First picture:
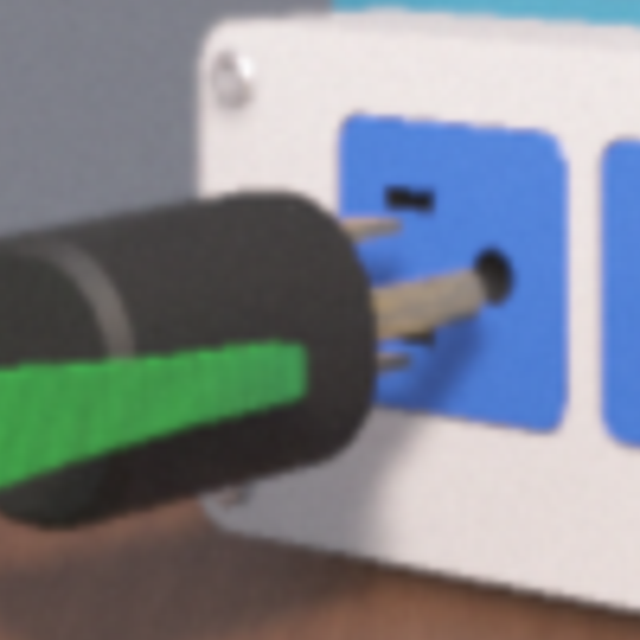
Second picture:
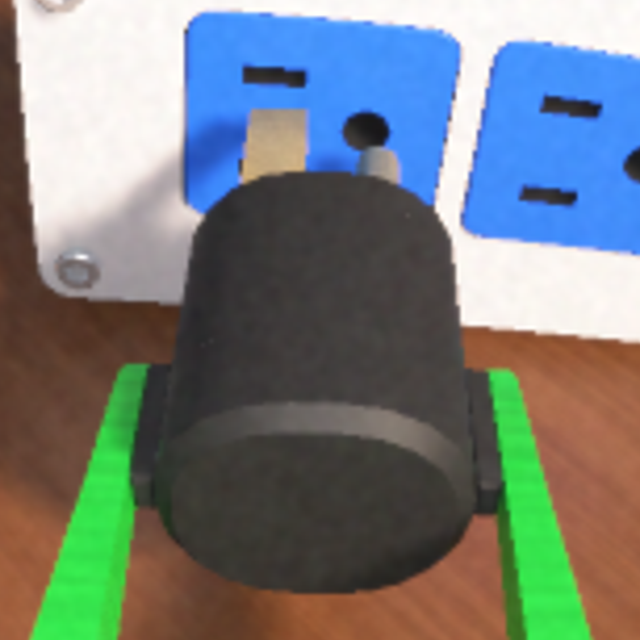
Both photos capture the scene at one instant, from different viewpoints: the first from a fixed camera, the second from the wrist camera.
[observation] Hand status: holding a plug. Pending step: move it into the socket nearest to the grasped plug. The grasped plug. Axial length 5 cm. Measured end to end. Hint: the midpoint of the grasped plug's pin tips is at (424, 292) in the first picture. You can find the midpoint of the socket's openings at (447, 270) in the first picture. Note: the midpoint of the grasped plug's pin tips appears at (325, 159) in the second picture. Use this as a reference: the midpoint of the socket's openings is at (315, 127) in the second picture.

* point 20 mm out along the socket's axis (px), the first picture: (300, 293)
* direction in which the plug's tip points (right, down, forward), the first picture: [0.65, 0.02, 0.76]
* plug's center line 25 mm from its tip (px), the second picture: (320, 309)
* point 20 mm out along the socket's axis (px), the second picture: (312, 227)
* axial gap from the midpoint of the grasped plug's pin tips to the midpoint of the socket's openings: 5 mm
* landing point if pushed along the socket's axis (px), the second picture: (325, 138)
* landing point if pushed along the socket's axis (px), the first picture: (457, 287)

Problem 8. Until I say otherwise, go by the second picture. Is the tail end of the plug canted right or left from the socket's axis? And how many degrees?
1° left

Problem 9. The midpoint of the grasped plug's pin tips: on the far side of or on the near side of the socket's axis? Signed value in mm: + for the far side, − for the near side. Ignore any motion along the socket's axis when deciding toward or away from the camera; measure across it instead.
+2

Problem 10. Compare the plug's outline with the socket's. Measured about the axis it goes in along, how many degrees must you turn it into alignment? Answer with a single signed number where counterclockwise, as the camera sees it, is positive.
-4 degrees

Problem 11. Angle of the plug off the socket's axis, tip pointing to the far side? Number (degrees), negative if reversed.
-3

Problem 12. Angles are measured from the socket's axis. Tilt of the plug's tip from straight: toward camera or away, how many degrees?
Toward, 3°

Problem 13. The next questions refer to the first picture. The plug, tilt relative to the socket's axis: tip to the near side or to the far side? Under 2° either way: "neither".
neither

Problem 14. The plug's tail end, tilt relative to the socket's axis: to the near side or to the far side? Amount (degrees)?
1° to the far side
